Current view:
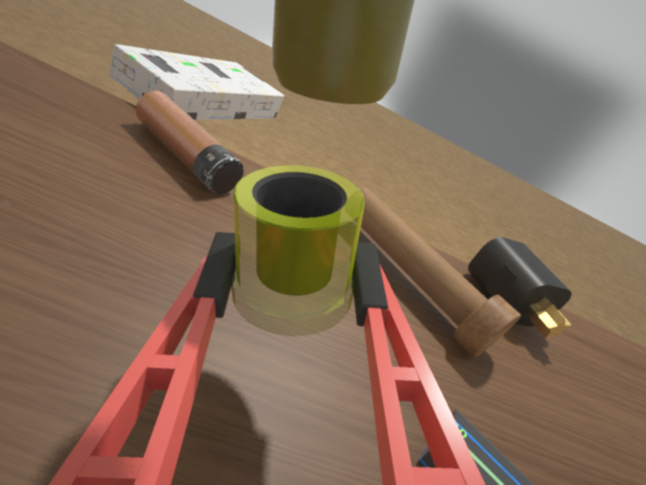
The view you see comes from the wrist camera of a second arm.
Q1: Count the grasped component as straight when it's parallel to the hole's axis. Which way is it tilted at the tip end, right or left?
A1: left
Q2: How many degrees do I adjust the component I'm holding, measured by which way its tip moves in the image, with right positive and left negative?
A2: 2.3°
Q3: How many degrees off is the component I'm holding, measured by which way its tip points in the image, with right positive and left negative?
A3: -2.3°
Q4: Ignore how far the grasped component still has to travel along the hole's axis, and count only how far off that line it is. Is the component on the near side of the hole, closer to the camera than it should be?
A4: Yes
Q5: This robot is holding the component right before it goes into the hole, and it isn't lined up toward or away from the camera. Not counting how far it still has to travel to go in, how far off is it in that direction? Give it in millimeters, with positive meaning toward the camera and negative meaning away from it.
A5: +15 mm
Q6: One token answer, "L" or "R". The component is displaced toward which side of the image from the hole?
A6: R
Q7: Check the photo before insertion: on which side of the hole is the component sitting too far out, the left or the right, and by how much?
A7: The right, 4 mm
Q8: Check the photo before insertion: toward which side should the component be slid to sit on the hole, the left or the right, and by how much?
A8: The left, 4 mm
